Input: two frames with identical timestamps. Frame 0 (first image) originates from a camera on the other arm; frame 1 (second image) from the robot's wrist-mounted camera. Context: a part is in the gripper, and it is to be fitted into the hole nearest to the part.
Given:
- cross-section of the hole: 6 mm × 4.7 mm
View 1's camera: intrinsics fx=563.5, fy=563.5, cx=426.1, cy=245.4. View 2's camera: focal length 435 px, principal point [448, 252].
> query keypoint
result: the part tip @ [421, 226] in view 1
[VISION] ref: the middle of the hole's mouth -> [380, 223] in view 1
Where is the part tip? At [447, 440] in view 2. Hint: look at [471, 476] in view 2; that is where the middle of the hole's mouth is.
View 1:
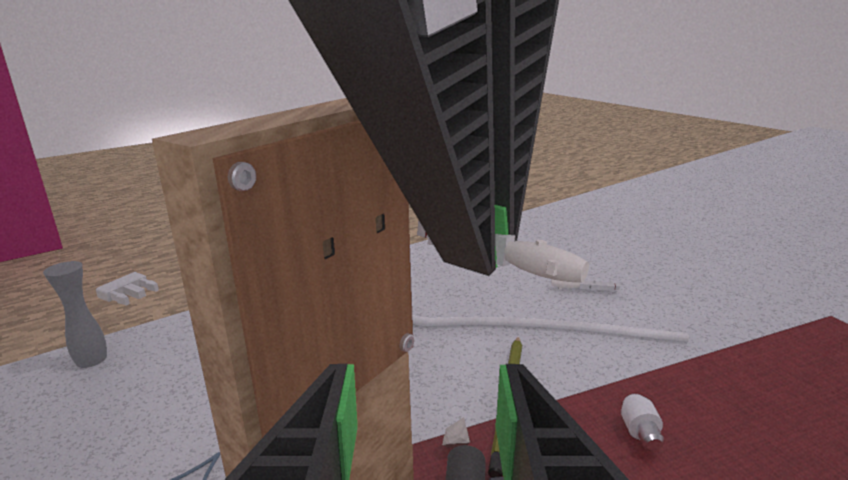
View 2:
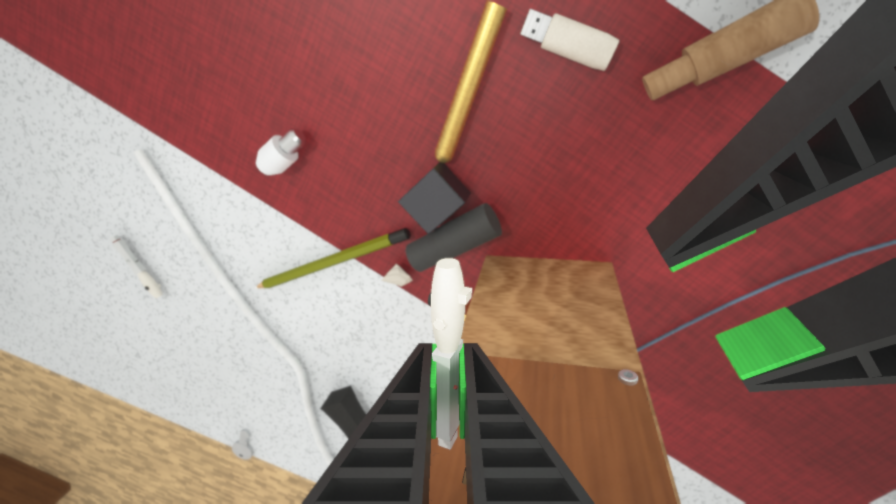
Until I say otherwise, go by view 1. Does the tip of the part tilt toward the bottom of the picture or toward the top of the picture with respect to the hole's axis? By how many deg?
Up, 1.0 degrees
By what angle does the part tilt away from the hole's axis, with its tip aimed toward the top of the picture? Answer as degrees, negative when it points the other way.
+1.0
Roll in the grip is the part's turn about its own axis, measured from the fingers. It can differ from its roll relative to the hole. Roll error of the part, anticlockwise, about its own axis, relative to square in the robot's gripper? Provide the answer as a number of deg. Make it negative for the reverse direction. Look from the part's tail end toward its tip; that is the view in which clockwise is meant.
-23.8
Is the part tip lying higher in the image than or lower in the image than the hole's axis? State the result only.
Higher
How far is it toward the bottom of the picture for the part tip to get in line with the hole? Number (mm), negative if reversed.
+2.2
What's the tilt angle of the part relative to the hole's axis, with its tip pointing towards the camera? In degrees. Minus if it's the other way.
-1.8
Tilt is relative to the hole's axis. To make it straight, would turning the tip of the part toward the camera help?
Yes
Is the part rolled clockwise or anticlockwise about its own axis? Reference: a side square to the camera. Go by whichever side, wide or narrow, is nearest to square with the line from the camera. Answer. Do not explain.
Anticlockwise
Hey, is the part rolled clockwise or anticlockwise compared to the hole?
Clockwise
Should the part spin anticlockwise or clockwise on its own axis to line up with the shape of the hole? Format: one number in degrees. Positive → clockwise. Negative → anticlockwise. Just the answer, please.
-11.5
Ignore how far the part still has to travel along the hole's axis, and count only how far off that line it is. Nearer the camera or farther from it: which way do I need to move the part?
Nearer the camera.
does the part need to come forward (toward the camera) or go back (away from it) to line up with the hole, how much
forward, 6.5 mm
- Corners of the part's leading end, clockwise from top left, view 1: [418, 219], [425, 218], [423, 234], [416, 235]
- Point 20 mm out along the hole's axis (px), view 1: [430, 236]
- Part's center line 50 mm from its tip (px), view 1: [563, 266]
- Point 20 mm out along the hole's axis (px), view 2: [470, 424]
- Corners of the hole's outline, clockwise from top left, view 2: [465, 466], [480, 468], [477, 486], [461, 483]
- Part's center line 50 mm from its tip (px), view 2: [447, 287]
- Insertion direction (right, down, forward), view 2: [0.04, 0.91, 0.40]
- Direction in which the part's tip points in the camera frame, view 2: [0.00, 0.91, 0.41]
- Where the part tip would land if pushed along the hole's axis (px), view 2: [449, 469]
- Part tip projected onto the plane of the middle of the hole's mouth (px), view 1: [393, 220]
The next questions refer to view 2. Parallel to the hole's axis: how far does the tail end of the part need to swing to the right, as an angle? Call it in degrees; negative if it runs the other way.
-2.0
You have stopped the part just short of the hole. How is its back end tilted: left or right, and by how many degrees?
Right, 2.0°
